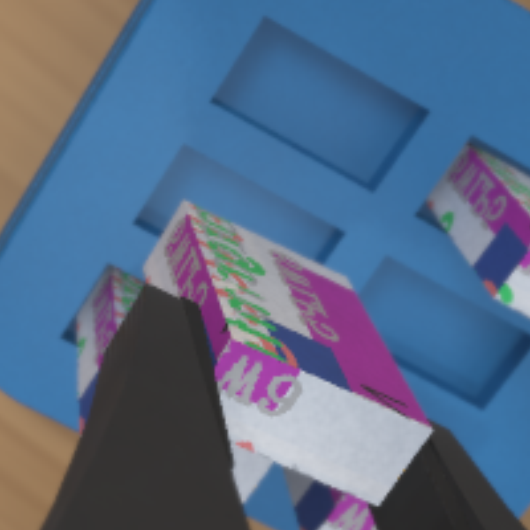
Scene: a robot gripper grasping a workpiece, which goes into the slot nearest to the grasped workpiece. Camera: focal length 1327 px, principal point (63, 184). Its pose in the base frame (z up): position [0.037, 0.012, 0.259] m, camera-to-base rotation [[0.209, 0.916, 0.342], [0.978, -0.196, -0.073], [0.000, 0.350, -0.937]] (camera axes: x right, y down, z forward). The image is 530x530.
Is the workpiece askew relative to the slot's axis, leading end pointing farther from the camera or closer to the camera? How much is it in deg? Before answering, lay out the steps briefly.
Leading end at (245, 272)
30 mm back along its center line: (307, 425)
If it were straight, that would be at (290, 416)
The difference has a component of 13.8 px farther from the camera
At about 10.13 px/mm, that's 13.8 / 10.13 = 1.4 mm
Its rear end leans asin(1.4 / 30) = 3° that way, so its leading end points closer to the camera
So: closer, 3°

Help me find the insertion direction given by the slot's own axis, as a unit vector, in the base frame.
[0.00, 0.00, -1.00]

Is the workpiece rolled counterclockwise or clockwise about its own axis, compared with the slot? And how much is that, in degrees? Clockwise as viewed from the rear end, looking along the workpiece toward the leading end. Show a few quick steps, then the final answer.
Across its leading end, its midline runs from (224, 305) to (266, 238)
Matched to the slot, that would run from (223, 304) to (267, 239)
So it's rolled about 2° counterclockwise
So: counterclockwise, 2°

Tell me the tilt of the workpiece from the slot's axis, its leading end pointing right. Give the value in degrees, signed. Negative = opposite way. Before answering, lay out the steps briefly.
Leading end at (245, 272)
30 mm back along its center line: (307, 425)
If it were straight, that would be at (290, 416)
The difference has a component of 14.3 px right
At about 11.75 px/mm, that's 14.3 / 11.75 = 1.2 mm
Its rear end leans asin(1.2 / 30) = 2° that way, so its leading end points left
So: -2

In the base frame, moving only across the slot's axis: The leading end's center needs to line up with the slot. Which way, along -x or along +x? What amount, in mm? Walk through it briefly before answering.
Move right ≈ 0.9 mm, along [-0.12, 0.99, 0.00]
Move farther from the camera ≈ 4.6 mm, along [0.99, 0.12, 0.00]
x: 0.9 × -0.12 + 4.6 × 0.99 = 4.4 mm
So: +x, 4.4 mm

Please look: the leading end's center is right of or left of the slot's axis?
left

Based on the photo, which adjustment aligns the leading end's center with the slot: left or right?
right

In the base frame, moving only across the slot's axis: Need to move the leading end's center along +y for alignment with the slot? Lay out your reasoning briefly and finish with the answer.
Move right ≈ 0.9 mm, along [-0.12, 0.99, 0.00]
Move farther from the camera ≈ 4.6 mm, along [0.99, 0.12, 0.00]
y: 0.9 × 0.99 + 4.6 × 0.12 = 1.4 mm
So: yes

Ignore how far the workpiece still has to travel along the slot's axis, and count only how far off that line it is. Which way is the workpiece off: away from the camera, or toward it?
toward

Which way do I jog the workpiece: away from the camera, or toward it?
away
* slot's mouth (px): (239, 228)
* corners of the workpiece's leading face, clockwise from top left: (183, 199), (346, 277), (303, 342), (142, 267)
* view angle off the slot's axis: 24°
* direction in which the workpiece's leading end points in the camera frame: [-0.05, -0.38, 0.92]
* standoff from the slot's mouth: 22.2 mm
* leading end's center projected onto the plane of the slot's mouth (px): (221, 197)
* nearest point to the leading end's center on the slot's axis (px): (264, 306)
